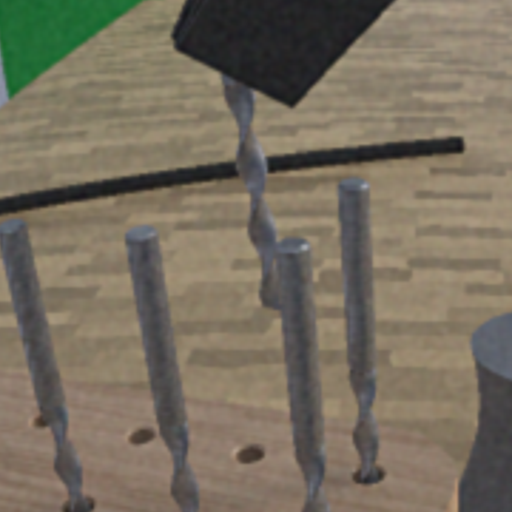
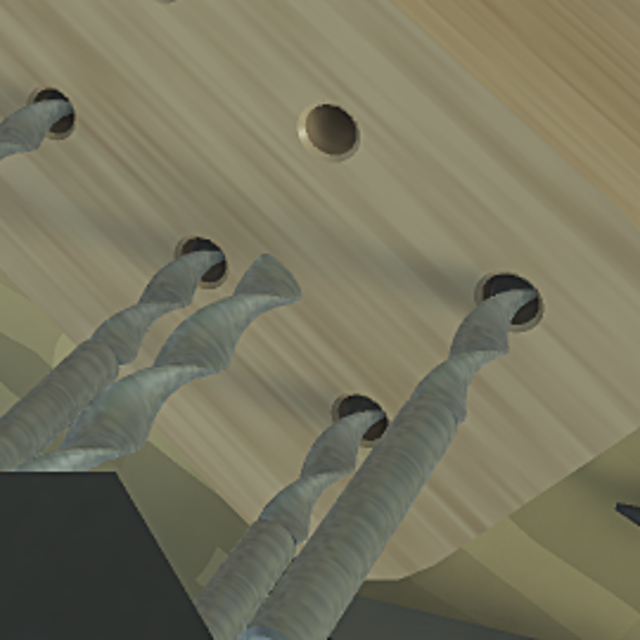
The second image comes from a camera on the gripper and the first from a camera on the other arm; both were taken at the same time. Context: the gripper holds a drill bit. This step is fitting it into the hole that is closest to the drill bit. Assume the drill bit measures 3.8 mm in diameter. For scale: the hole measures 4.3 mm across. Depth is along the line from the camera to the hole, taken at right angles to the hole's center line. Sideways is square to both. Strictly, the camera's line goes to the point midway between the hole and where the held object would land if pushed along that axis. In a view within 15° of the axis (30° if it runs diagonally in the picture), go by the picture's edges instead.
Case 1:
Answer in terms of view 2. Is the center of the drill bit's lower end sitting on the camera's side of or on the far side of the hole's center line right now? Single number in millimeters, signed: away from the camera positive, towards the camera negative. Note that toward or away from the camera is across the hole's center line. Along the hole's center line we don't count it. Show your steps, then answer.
View 2: leading end at [281, 277], hole at [328, 132]
View 1: leading end at [275, 306], hole at [248, 453]
Let g be the gap along the axis, d the offset away from view 2's camera, and s the offset to the right in view 2
s ≈ 4.7 mm
In view 2 it looks 8.7 mm out along the axis: 0.53 g + 0.84 d - 0.03 s = 8.7
In view 1 it looks 19.1 mm out along the axis: 0.82 g - 0.5 d - 0.27 s = 19.1
Solving: g = 22.6 mm, d = -3.7 mm
Answer: -3.7

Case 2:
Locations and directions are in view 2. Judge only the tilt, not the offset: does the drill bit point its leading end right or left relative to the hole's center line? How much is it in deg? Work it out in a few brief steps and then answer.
Leading end at [281, 277]
20 mm back along its center line: [109, 429]
If it were straight, that would be at [129, 438]
The difference has a component of 20.6 px left
At about 18.73 px/mm, that's 20.6 / 18.73 = 1.1 mm
Its rear end leans asin(1.1 / 20) = 3° that way, so its leading end points right
Answer: Right, 3°

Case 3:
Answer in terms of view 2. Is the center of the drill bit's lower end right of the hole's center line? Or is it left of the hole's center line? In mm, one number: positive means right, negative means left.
4.7
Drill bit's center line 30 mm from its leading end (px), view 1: [239, 93]
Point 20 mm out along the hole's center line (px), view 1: [233, 331]
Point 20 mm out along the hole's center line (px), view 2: [213, 241]
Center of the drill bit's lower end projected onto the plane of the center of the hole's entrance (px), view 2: [404, 145]
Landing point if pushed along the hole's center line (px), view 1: [289, 443]

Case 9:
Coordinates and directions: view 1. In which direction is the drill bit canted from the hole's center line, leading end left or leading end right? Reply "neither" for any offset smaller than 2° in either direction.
Right

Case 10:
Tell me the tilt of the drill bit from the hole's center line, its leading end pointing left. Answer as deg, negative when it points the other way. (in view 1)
-4

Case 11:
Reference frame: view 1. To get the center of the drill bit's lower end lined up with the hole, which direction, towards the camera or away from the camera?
Towards

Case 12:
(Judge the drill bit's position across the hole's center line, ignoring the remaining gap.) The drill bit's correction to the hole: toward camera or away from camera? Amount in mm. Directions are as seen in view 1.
Toward camera, 1.2 mm.
